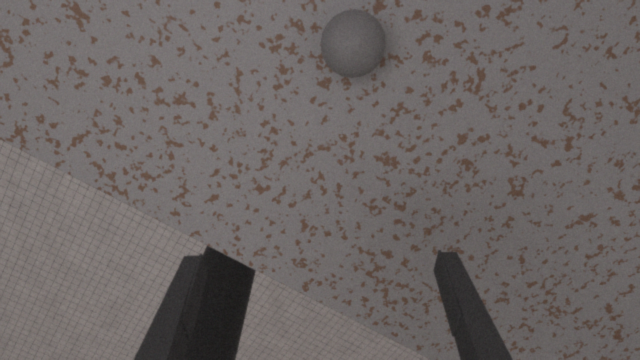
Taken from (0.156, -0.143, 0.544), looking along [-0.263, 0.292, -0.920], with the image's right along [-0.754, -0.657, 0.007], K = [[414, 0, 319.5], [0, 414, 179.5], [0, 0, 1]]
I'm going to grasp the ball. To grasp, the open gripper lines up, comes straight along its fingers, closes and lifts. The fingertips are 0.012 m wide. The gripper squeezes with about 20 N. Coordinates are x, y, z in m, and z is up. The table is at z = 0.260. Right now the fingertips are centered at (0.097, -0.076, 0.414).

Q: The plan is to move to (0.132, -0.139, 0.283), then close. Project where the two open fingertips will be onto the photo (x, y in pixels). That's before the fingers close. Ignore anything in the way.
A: (271, 38) and (415, 36)

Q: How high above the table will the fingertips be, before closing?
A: 0.023 m

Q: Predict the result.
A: It's held firmly, and lifts cleanly.

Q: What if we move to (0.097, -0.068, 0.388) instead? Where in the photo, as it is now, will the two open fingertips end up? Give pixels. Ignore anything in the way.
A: (209, 241) and (406, 238)

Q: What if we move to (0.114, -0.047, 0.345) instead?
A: (179, 206) and (339, 204)

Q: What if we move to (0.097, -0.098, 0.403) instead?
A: (244, 211) and (469, 208)
